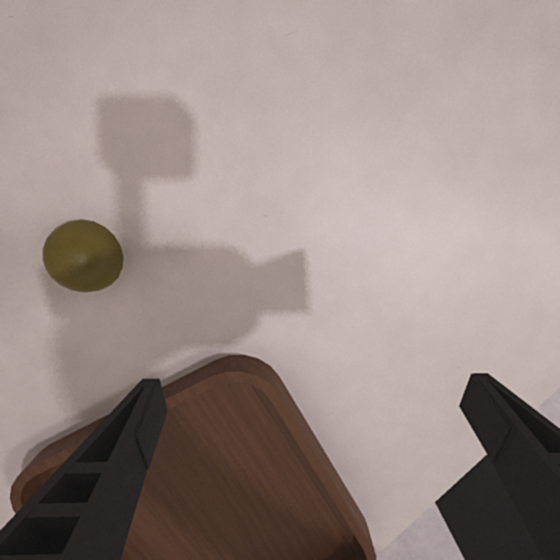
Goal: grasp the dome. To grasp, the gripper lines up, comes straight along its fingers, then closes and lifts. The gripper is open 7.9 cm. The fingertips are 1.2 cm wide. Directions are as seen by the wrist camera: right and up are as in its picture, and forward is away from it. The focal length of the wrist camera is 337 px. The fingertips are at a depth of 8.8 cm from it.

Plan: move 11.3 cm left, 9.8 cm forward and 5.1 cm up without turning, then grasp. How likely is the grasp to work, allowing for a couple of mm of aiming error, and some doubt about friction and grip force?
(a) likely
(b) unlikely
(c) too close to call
c

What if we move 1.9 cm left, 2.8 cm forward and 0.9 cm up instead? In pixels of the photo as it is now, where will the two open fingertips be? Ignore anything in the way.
(135, 340) and (364, 336)

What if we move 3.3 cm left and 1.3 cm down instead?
(37, 446) and (338, 441)

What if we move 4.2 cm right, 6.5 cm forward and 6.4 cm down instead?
(305, 486) and (477, 483)

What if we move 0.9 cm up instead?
(164, 361) and (464, 356)
